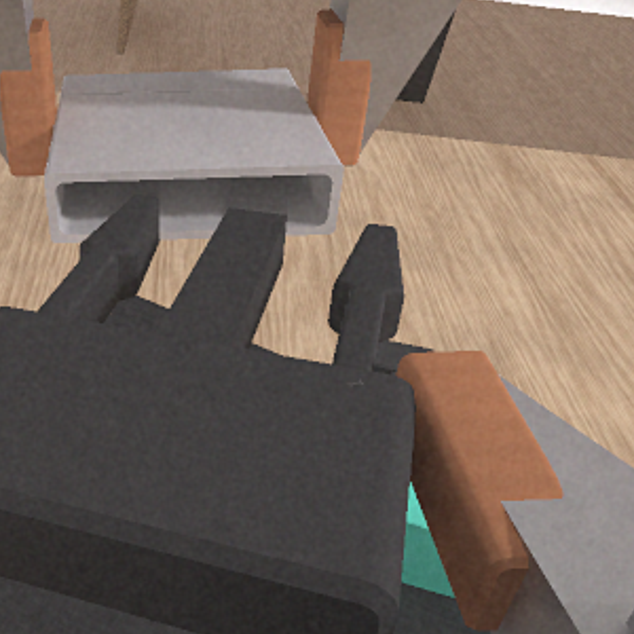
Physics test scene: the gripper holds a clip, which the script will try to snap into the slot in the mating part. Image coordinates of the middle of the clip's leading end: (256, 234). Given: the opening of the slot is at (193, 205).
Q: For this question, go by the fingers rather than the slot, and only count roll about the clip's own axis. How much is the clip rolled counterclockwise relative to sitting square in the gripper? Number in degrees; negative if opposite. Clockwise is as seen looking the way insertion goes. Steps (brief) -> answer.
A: Across its leading end, its midline runs from (133, 218) to (392, 253)
Square in the fingers, that would run from (133, 218) to (392, 252)
So it's rolled about 0°
=> 0
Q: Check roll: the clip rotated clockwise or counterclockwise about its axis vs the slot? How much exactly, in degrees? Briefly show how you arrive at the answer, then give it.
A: Across its leading end, its midline runs from (133, 218) to (392, 253)
Matched to the slot, that would run from (133, 217) to (392, 253)
So it's rolled about 0°
=> 0°
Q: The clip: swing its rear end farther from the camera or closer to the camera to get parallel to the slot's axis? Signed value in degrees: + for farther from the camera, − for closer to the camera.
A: 6
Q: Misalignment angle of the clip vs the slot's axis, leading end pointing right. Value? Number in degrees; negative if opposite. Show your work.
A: Leading end at (256, 234)
50 mm back along its center line: (105, 546)
If it were straight, that would be at (359, 585)
The difference has a component of 238.2 px left
At about 14.19 px/mm, that's 238.2 / 14.19 = 16.8 mm
Its rear end leans asin(16.8 / 50) = 20° that way, so its leading end points right
=> 20
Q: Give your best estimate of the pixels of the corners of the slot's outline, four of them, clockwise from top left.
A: (54, 182), (333, 174), (326, 226), (59, 234)
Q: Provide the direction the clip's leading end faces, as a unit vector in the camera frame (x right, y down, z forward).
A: [0.33, -0.56, 0.76]
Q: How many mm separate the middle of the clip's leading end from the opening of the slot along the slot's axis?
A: 10.3 mm
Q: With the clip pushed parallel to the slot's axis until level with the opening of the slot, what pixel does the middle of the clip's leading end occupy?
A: (245, 197)
